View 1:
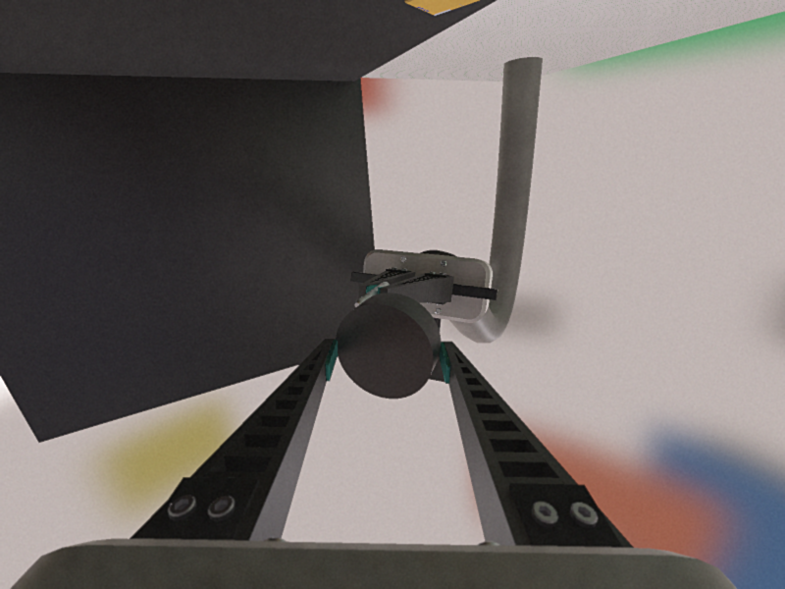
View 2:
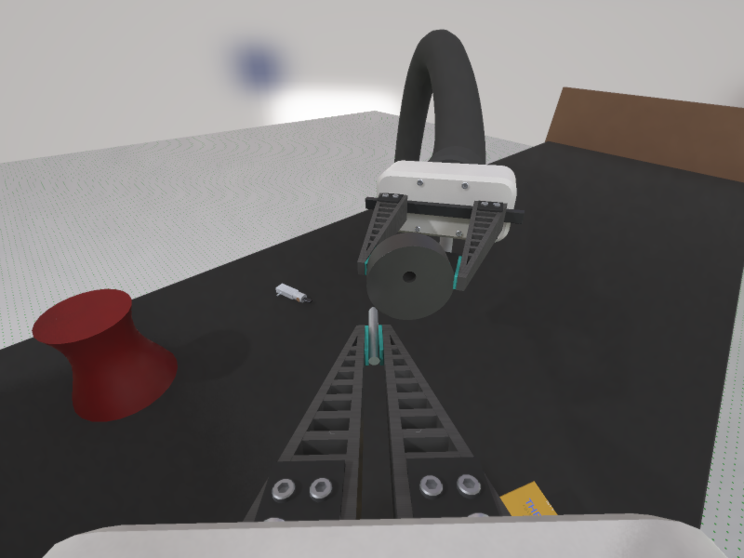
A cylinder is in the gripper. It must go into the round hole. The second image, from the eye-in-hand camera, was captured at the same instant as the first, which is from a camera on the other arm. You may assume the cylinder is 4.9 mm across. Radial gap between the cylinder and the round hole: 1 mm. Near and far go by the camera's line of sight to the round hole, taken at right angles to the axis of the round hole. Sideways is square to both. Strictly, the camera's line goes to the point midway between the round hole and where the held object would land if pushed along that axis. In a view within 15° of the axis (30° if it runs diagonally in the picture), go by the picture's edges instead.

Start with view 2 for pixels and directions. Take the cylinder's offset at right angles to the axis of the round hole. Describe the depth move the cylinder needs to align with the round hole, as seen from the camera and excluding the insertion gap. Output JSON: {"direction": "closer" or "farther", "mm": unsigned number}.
{"direction": "closer", "mm": 17.3}

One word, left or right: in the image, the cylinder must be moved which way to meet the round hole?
right

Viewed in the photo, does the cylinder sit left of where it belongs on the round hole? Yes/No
Yes

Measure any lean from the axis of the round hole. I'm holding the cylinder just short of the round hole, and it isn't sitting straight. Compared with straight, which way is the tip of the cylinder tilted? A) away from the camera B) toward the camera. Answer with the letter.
A
